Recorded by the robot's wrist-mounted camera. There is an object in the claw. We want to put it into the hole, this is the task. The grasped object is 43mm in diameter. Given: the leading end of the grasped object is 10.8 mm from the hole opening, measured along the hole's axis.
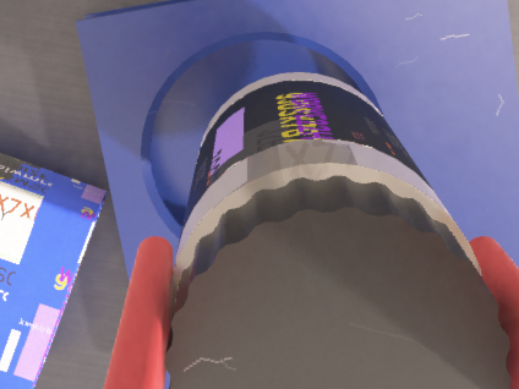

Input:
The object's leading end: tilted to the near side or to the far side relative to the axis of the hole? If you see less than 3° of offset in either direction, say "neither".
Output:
neither
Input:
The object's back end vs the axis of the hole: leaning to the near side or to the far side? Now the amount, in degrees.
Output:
near side, 1°
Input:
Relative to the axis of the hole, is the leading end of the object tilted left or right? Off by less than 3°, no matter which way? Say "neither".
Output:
neither
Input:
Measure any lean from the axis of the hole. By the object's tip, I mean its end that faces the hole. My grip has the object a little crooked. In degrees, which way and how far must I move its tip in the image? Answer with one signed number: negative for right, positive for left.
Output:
2°
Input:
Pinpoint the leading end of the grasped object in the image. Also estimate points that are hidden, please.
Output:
[297, 168]
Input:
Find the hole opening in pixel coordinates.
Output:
[264, 154]
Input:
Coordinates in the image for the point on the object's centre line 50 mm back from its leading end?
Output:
[315, 261]
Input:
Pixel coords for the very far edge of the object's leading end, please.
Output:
[317, 251]
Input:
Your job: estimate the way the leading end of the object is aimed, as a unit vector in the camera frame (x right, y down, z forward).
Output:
[0.03, -0.17, 0.99]
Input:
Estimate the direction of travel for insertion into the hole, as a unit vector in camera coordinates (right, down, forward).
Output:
[0.00, -0.17, 0.99]
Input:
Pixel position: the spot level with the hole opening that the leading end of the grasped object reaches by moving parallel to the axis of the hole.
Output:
[292, 154]
